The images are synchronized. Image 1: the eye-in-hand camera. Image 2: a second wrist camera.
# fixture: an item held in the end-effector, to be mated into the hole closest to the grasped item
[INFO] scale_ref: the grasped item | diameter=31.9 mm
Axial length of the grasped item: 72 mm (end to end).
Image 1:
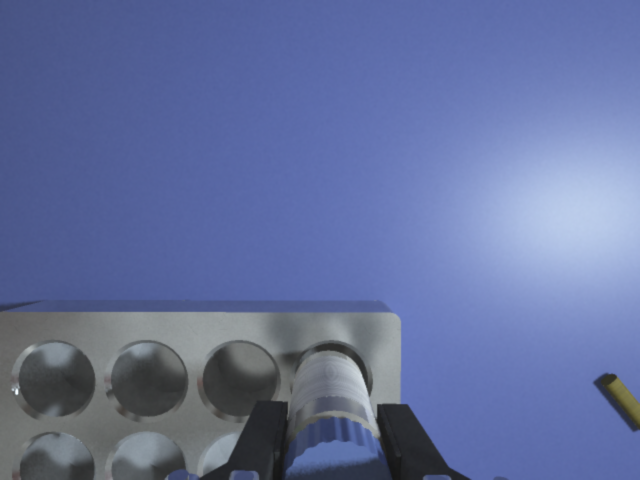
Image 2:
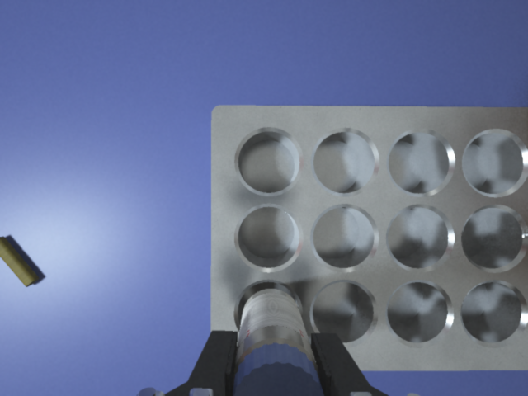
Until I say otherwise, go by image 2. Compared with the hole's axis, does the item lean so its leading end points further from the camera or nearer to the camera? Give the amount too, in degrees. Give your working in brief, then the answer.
Leading end at [270, 315]
50 mm back along its center line: [275, 368]
If it were straight, that would be at [275, 367]
The difference has a component of 0.7 px further from the camera
At about 2.55 px/mm, that's 0.7 / 2.55 = 0.3 mm
Its tail end leans asin(0.3 / 50) = 0° that way
Answer: 0 degrees
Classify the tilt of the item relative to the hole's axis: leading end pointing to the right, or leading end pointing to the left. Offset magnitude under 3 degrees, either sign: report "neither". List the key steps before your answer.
Leading end at [270, 315]
50 mm back along its center line: [275, 368]
If it were straight, that would be at [275, 367]
The difference has a component of 0.0 px to the left
At about 2.56 px/mm, that's 0.0 / 2.56 = 0.0 mm
Its tail end leans asin(0.0 / 50) = 0° that way
Answer: neither
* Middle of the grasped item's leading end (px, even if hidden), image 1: [328, 383]
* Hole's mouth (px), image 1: [331, 381]
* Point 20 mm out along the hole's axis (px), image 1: [333, 401]
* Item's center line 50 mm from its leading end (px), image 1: [333, 448]
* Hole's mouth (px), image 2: [268, 313]
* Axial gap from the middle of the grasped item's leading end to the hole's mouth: 2.3 mm
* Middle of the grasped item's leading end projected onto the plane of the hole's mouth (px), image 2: [270, 314]
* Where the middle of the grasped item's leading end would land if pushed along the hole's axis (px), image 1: [328, 381]
